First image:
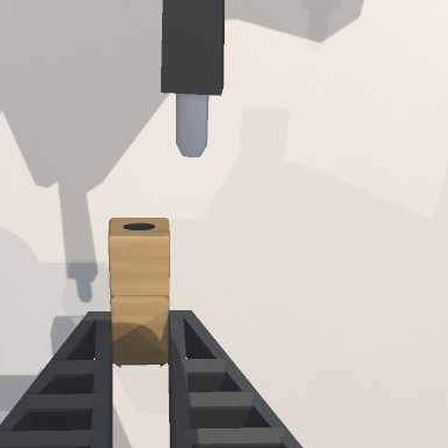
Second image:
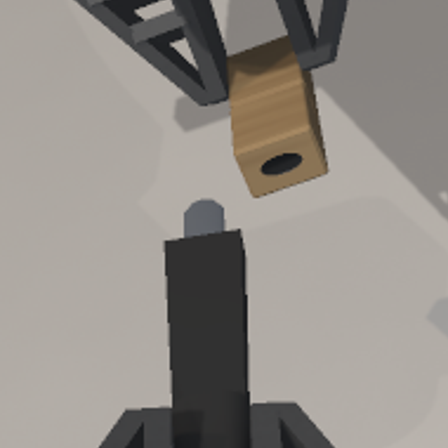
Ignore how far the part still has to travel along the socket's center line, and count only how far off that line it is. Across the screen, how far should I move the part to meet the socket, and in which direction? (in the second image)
8.4 mm to the right
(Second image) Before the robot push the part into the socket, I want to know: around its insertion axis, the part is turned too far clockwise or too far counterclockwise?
Too far clockwise
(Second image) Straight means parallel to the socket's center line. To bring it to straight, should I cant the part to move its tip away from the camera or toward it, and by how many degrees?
Tip toward the camera, 3°
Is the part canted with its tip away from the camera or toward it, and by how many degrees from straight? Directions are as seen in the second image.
Tip away from the camera, 3°
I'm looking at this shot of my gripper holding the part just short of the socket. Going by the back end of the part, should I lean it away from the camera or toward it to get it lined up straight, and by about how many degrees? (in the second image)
Away from the camera, 3°
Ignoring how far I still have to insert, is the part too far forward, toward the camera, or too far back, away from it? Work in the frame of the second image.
It's too far forward.
